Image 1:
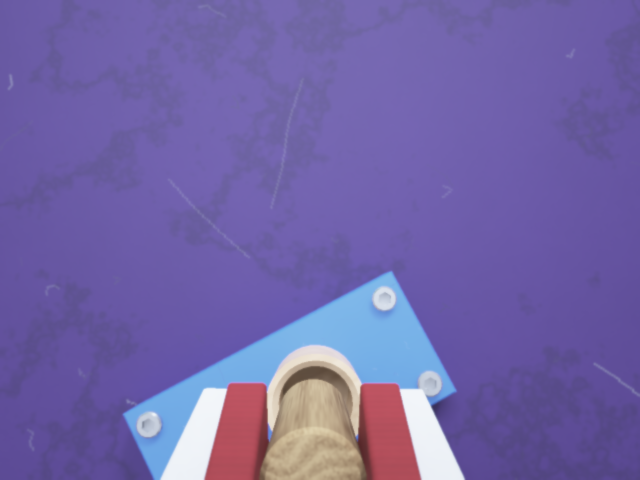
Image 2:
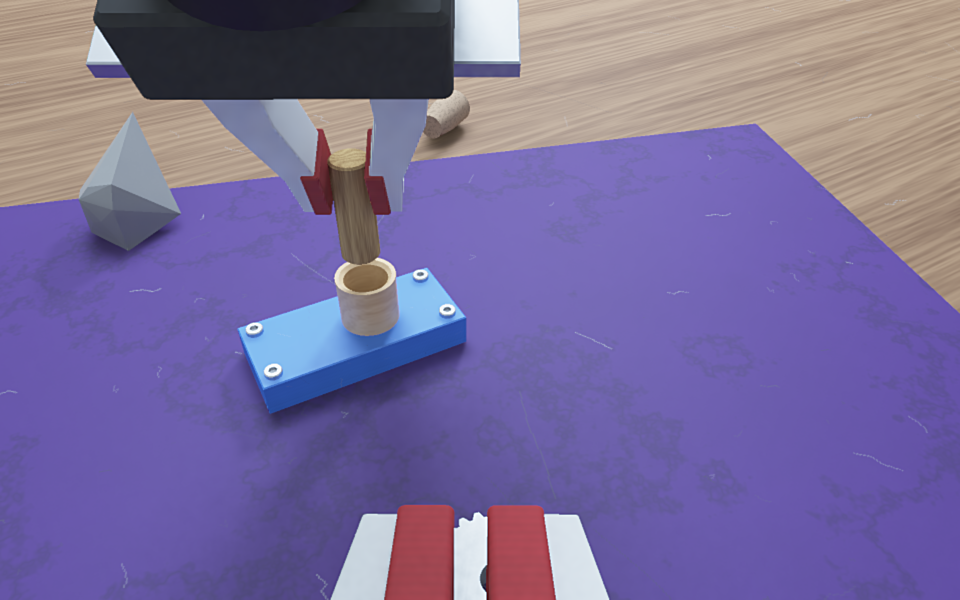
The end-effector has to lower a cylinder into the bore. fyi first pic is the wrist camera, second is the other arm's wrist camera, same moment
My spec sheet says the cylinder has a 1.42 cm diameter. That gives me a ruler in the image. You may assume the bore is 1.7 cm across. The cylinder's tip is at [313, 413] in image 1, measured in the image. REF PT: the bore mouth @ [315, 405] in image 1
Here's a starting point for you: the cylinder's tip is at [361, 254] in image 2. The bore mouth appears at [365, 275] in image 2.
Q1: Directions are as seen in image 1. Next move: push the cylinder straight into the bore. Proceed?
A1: Yes. It's lined up and straight, so guide it straight in.
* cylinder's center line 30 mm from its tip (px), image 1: [313, 460]
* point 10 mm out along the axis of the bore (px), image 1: [315, 415]
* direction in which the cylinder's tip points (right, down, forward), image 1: [-0.01, 0.10, 0.99]
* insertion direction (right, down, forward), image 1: [-0.01, 0.11, 0.99]
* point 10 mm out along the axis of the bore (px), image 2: [362, 254]
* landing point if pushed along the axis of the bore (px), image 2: [363, 275]
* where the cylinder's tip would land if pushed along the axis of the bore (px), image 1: [313, 403]
